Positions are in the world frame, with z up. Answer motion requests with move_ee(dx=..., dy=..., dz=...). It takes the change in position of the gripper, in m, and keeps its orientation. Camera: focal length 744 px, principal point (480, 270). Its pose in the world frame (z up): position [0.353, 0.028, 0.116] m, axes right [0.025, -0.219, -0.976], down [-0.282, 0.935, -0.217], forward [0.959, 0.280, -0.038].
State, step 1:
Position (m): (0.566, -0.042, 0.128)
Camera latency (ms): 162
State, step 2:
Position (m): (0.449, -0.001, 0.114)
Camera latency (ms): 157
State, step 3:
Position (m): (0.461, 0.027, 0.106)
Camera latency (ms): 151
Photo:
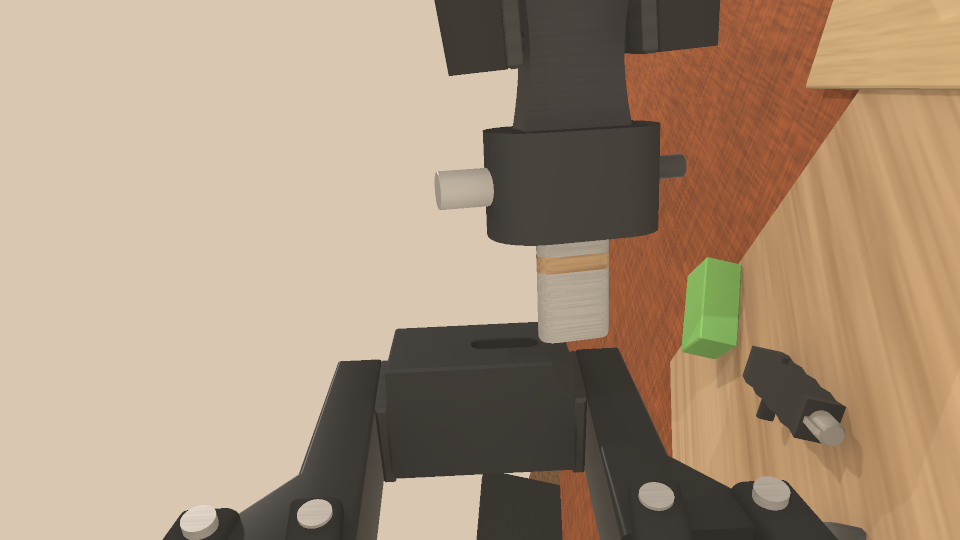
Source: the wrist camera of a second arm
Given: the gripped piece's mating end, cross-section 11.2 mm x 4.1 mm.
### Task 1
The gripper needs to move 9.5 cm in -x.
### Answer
move_ee(dx=-0.095, dy=0.000, dz=0.000)
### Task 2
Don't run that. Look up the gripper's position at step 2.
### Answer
(0.449, -0.001, 0.114)
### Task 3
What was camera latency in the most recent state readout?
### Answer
151 ms
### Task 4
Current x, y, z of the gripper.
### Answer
(0.461, 0.027, 0.106)
